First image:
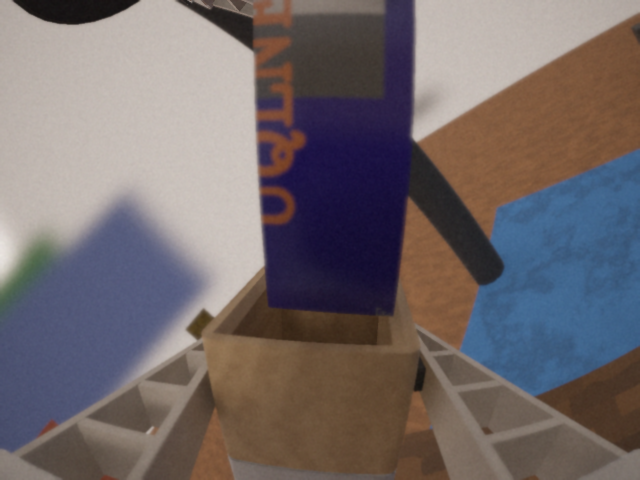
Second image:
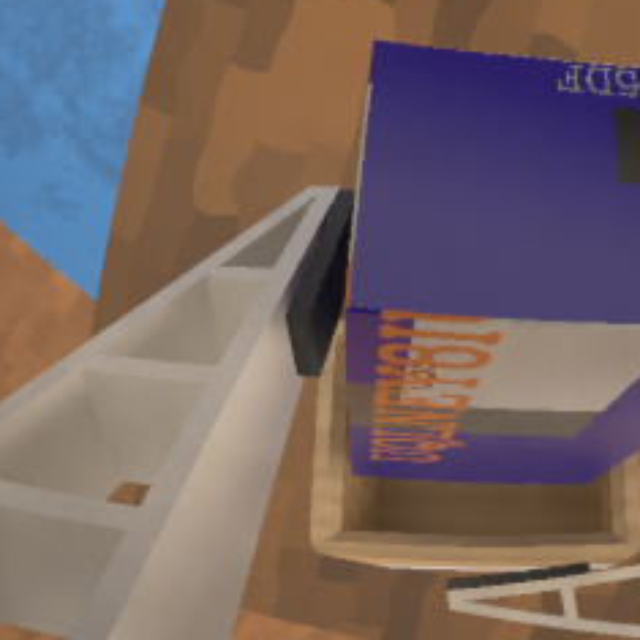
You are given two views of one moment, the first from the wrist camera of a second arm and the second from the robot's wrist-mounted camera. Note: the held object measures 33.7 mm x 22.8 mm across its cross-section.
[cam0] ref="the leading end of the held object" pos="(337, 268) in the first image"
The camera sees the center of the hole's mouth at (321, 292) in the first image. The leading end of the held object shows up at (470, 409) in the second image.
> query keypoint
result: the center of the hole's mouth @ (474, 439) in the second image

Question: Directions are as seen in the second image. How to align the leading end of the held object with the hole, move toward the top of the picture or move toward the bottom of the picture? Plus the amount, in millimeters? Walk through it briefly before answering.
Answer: Tip at (470, 409), hole at (474, 439)
Gap along the axis ≈ 6.0 mm
Pushed straight in, it lands at (473, 416)
Its miss has a component of 22.5 px toward the top of the picture
Scale that way ≈ 6.21 px/mm
Offset = 22.5 / 6.21 = 3.6 mm
Final answer: down, 3.6 mm
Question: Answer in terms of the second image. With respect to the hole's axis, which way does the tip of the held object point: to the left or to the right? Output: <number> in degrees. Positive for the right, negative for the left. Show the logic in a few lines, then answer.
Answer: Tip at (470, 409)
50 mm back along its center line: (529, 295)
If it were straight, that would be at (426, 304)
The difference has a component of 101.7 px to the right
At about 10.29 px/mm, that's 101.7 / 10.29 = 9.9 mm
Its rear end leans asin(9.9 / 50) = 11° that way, so its tip points to the left
Final answer: -11
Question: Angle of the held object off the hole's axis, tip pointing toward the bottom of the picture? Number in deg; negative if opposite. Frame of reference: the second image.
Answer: 2
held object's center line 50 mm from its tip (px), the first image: (341, 29)
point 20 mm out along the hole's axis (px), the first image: (321, 205)
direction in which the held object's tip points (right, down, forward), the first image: [0.00, 0.91, 0.41]
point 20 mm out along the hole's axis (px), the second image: (461, 414)
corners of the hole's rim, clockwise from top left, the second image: (347, 345), (604, 345), (613, 531), (338, 528)
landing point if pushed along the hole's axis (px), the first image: (337, 293)
